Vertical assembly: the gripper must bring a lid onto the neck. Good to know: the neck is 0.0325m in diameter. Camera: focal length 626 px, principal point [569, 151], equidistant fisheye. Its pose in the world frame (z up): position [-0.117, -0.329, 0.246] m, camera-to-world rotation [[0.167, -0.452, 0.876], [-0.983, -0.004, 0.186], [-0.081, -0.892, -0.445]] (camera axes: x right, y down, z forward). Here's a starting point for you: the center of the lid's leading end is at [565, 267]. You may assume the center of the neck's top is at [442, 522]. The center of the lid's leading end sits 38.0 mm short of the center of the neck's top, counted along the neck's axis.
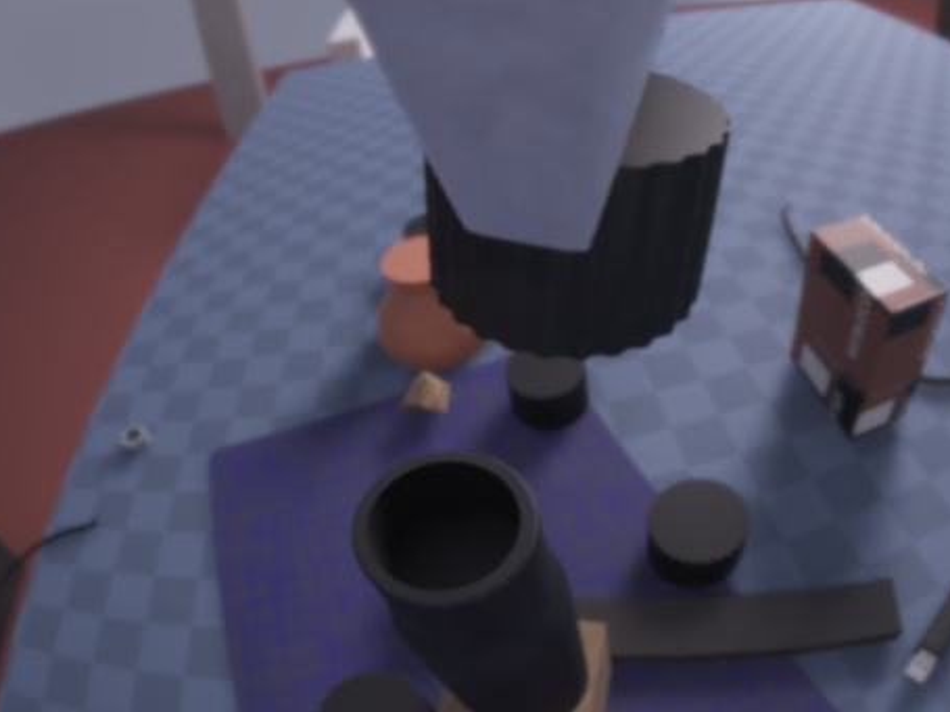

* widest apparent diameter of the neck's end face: 182 px
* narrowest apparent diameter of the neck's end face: 149 px
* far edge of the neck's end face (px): [431, 453]
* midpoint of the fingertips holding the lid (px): [571, 157]
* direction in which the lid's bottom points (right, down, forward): [-0.06, 0.91, 0.41]
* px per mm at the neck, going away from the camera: 4.8
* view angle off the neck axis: 33°
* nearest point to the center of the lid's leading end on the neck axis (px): [377, 371]
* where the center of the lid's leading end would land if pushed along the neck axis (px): [582, 428]
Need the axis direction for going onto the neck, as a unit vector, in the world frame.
[0.00, 0.00, -1.00]
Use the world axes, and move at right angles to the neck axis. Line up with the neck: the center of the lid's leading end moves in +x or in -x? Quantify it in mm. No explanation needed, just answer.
24.0 mm -x
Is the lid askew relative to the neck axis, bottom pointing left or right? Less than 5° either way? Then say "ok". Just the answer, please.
left
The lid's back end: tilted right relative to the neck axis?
yes
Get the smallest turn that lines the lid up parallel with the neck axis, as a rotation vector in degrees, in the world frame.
[-8, -4, 0]
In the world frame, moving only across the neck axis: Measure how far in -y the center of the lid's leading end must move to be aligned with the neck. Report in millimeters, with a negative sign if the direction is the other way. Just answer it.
-20.0
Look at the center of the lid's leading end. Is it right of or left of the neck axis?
right
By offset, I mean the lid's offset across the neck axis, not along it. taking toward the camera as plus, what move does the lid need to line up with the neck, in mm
+13.5 mm
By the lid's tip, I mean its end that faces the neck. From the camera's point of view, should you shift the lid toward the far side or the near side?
The near side
